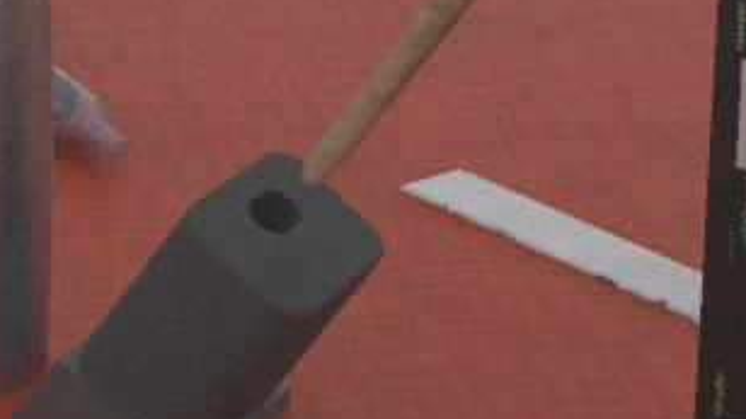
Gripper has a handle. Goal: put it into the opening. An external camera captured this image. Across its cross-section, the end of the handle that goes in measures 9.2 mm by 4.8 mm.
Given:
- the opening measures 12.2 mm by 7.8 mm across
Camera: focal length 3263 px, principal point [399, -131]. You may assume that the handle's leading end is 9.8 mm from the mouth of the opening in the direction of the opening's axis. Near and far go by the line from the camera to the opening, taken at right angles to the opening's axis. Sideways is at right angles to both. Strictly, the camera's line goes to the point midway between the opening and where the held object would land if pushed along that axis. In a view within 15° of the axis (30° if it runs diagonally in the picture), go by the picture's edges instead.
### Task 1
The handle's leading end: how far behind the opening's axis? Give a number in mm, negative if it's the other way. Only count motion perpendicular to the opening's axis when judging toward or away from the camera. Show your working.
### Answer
Leading end at [312, 177], opening at [274, 211]
Gap along the axis ≈ 9.8 mm
Pushed straight in, it lands at [280, 218]
Its miss has a component of 1.1 px toward the viewer
Scale that way ≈ 3.31 px/mm
Offset = 1.1 / 3.31 = 0.3 mm
Answer: -0.3
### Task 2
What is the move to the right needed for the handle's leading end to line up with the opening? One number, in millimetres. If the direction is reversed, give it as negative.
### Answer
-1.4
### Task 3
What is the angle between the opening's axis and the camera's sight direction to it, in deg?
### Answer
57 degrees
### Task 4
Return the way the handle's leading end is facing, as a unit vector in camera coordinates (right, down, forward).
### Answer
[-0.54, 0.71, 0.44]
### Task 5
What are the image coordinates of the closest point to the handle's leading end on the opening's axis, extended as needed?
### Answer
[306, 171]
